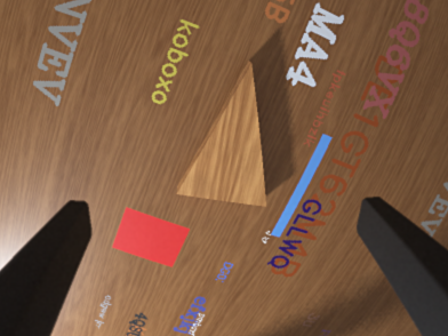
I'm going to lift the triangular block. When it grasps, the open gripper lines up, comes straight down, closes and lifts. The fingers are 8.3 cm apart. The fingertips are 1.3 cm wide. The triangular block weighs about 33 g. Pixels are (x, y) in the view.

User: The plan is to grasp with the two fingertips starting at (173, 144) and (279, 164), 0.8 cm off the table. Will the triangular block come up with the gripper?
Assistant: Yes.
